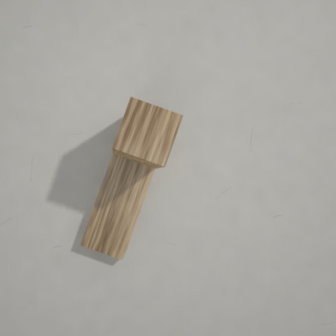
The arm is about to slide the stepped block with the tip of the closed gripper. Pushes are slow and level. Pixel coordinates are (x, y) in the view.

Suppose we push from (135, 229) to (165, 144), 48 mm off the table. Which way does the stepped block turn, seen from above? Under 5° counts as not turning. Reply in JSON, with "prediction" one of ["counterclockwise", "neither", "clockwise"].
{"prediction": "counterclockwise"}
